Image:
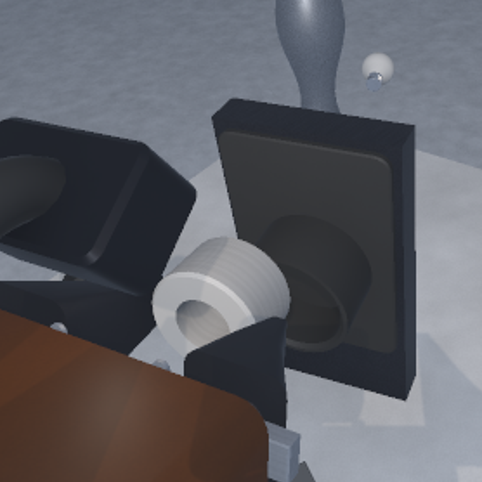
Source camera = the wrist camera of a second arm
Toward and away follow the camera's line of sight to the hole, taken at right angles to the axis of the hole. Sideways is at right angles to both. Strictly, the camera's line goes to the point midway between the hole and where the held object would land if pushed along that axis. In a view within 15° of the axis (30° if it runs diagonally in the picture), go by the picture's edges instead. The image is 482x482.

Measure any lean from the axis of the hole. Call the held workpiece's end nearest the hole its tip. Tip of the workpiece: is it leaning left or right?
Right.
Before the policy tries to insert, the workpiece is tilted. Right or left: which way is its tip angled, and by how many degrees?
Right, 4 degrees
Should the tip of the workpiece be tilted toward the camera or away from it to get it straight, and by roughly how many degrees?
Toward the camera, 9°
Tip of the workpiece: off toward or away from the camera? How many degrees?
Away, 9°
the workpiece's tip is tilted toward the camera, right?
no
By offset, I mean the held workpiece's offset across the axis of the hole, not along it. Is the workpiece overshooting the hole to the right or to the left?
left
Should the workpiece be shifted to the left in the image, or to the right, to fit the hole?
It should be shifted to the right.
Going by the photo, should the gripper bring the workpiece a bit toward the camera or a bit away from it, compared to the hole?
A bit away from the camera, 5.5 mm.
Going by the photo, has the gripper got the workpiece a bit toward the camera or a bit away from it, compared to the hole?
A bit toward the camera, 5.5 mm.
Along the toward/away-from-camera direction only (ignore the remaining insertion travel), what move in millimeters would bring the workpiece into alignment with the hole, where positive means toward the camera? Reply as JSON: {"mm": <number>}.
{"mm": -5.5}
